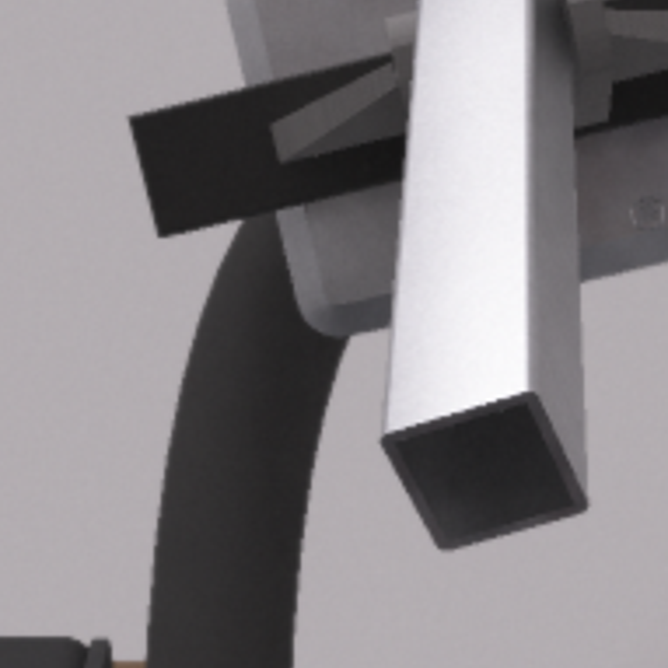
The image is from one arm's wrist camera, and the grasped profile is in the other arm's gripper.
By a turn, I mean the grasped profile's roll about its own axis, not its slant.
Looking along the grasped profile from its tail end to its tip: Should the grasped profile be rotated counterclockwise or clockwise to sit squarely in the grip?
Counterclockwise
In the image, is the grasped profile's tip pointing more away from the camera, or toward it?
Toward
